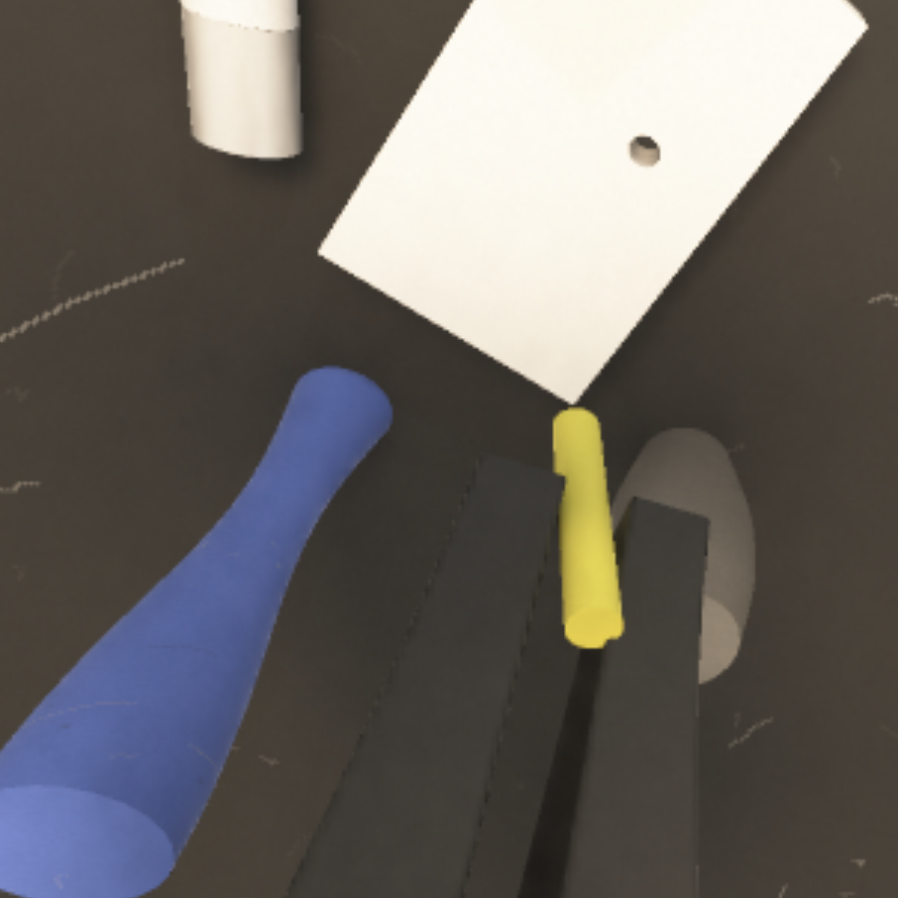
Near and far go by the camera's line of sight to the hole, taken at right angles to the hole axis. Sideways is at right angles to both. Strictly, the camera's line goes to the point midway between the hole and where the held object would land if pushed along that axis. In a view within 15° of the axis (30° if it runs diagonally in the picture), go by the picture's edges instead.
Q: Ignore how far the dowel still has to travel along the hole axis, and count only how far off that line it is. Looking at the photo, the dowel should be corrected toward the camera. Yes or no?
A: Yes
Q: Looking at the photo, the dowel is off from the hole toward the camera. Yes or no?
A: No
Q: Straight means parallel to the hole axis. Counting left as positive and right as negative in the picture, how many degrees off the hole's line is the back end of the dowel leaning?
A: -9°
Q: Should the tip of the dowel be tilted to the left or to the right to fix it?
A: The tip should be tilted to the right.
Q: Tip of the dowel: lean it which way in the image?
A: Right
